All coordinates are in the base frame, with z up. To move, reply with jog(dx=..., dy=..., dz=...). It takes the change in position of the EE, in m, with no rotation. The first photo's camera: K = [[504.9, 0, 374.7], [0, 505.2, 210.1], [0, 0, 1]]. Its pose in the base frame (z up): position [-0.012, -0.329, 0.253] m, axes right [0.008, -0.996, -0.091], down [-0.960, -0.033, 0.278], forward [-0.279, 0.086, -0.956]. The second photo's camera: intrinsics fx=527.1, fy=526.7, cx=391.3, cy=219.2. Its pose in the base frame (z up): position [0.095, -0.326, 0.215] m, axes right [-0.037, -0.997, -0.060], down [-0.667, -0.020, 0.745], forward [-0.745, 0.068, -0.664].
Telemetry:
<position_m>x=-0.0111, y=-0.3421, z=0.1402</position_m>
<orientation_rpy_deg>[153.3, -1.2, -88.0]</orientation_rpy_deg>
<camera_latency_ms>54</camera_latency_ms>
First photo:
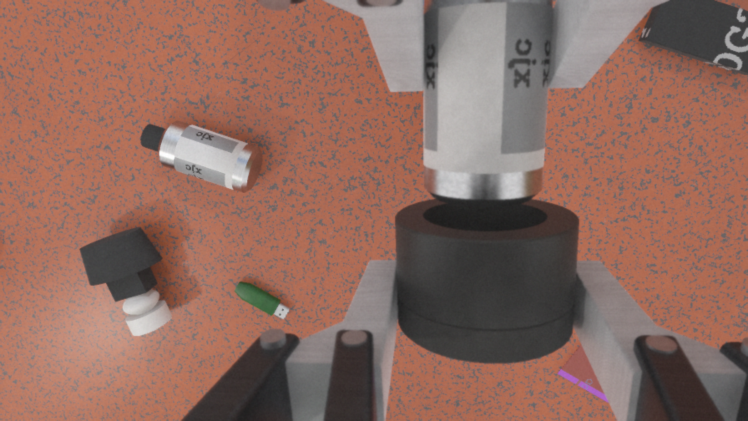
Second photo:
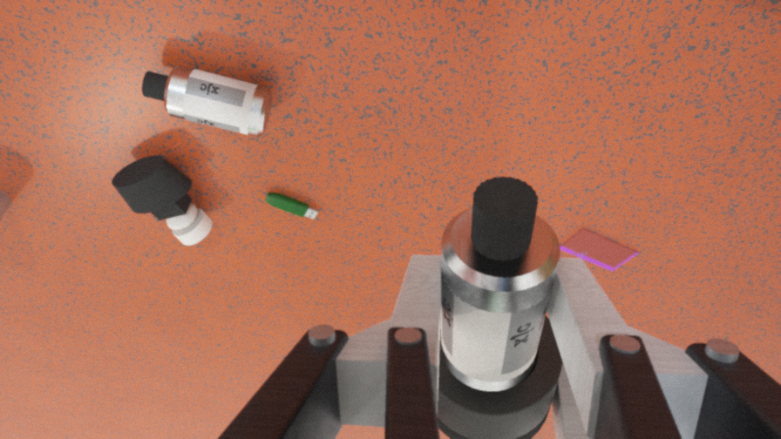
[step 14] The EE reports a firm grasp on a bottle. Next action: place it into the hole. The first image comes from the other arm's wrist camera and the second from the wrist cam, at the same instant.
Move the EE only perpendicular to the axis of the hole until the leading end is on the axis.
jog(dx=-0.0001, dy=-0.0012, dz=-0.0052)
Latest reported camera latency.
54 ms
